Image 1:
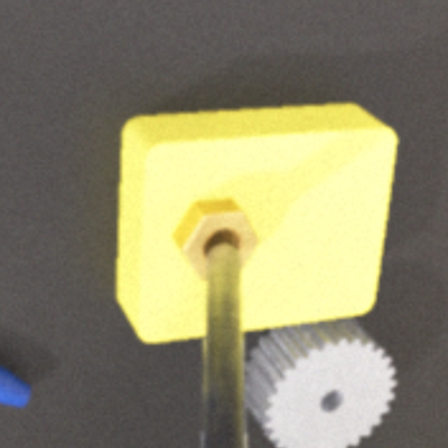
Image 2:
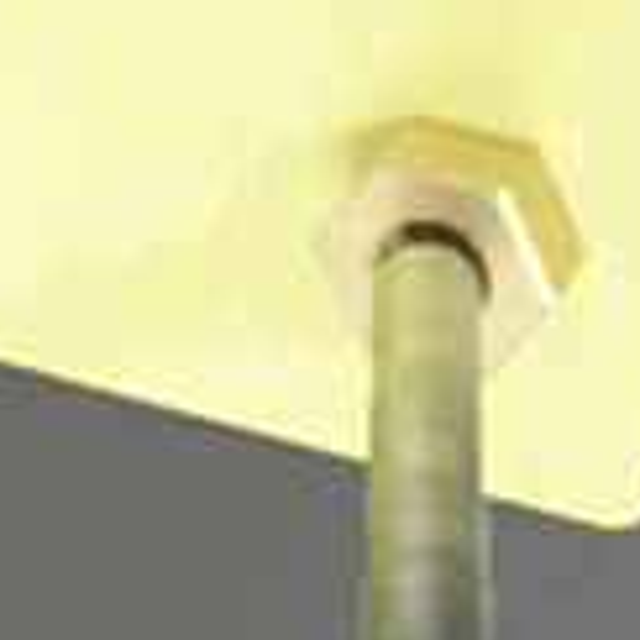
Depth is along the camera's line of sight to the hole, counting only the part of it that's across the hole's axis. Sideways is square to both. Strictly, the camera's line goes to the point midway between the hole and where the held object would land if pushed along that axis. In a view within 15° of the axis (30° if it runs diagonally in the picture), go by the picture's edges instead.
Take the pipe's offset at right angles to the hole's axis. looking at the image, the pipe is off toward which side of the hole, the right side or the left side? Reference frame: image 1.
the left side
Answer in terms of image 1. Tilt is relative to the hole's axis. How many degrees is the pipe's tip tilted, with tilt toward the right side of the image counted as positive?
17.8°
